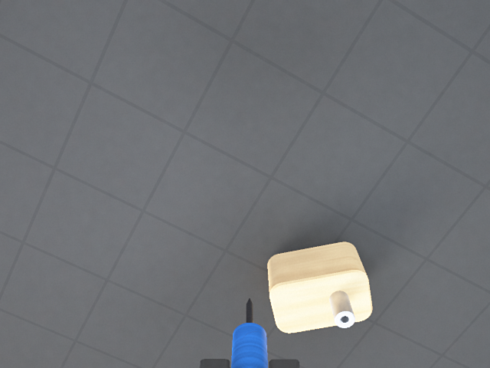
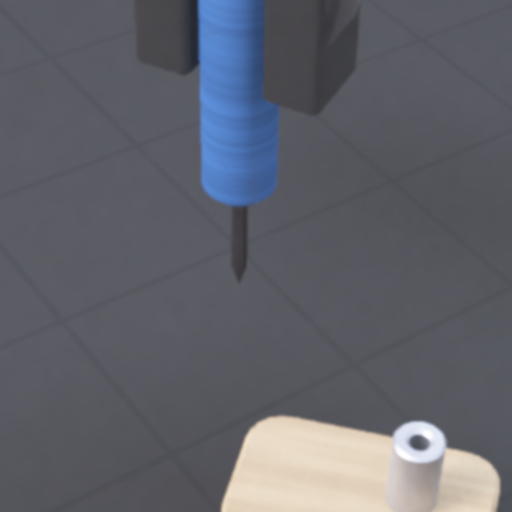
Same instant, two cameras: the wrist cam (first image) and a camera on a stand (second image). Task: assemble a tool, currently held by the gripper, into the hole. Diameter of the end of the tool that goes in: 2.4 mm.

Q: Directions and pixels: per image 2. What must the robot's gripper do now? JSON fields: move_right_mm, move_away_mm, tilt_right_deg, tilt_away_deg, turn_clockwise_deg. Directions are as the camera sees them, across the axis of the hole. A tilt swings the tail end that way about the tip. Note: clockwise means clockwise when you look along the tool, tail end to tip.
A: {"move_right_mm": 28.8, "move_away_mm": -25.9, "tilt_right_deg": 0, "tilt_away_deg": 0, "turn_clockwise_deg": 0}
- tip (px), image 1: (249, 298)
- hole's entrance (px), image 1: (345, 320)
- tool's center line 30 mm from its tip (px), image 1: (249, 359)
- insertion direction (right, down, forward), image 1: [0.01, -0.38, 0.92]
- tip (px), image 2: (238, 282)
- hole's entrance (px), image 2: (419, 440)
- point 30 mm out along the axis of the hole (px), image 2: (442, 287)
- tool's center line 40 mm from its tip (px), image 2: (240, 63)
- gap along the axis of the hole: 5 mm
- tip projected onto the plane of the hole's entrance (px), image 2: (238, 303)
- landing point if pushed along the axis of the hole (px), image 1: (249, 291)

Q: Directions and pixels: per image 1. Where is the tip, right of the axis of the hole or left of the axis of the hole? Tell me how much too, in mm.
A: left, 34 mm
